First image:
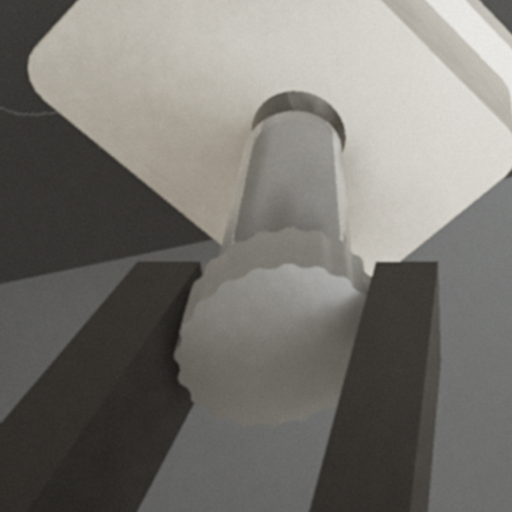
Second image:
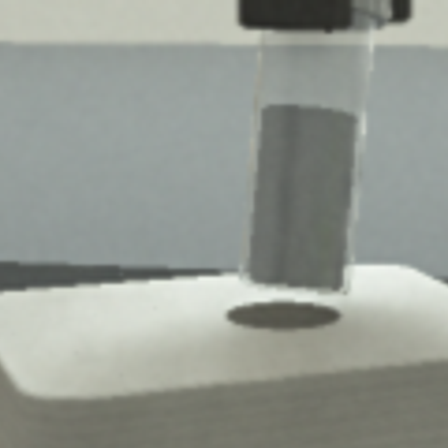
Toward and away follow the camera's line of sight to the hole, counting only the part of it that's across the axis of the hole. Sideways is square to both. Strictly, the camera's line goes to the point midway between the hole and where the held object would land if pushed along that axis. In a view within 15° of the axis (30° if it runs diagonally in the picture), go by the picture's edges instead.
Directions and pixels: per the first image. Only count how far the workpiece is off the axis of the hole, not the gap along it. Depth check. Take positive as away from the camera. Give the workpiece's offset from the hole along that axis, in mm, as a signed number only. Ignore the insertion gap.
+2
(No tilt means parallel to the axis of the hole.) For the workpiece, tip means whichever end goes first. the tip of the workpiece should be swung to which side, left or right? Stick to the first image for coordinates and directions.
right
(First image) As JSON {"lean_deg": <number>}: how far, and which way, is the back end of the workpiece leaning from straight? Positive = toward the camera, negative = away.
{"lean_deg": 9}
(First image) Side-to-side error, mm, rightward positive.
1 mm
